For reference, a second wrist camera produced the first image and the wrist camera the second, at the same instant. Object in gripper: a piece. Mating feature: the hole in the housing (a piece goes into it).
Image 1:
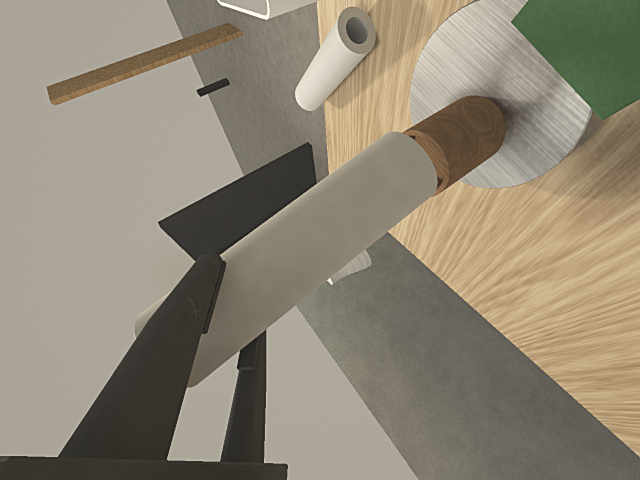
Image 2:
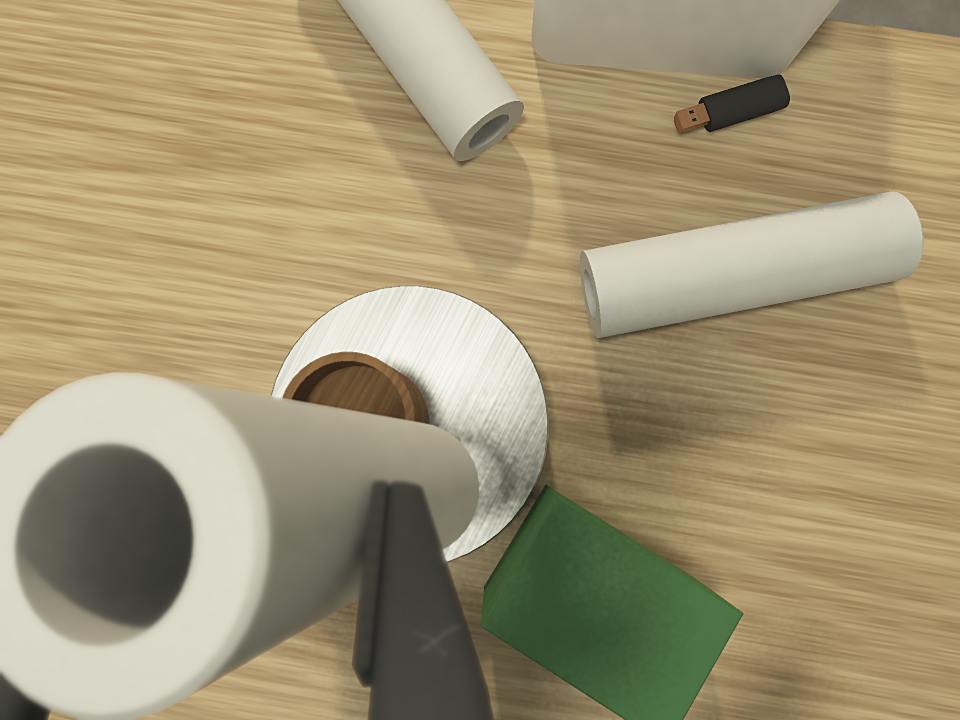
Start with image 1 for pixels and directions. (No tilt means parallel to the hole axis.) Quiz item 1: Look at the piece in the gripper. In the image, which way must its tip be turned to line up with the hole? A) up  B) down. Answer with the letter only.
B
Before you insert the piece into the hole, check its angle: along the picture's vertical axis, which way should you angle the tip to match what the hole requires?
Down
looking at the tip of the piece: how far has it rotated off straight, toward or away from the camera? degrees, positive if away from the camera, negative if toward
-7°
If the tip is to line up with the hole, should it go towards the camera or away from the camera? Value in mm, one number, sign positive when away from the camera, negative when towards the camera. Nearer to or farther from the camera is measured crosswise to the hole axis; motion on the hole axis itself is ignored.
31.3
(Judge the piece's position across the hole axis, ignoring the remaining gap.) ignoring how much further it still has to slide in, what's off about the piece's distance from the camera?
it's too close
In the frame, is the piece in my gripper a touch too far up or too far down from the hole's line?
up
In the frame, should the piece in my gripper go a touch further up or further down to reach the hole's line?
down
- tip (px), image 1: (405, 167)
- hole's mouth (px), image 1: (417, 165)
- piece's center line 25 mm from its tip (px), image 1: (363, 199)
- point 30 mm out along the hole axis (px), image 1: (380, 189)
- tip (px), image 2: (414, 488)
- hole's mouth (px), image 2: (346, 419)
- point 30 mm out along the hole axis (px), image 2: (323, 417)
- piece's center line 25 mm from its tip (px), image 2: (386, 493)
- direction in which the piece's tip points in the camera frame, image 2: [0.16, 0.13, 0.98]
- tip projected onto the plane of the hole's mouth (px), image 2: (426, 481)
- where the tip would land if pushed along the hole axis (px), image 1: (453, 136)
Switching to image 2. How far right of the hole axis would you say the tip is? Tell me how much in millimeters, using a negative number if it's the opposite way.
25.1
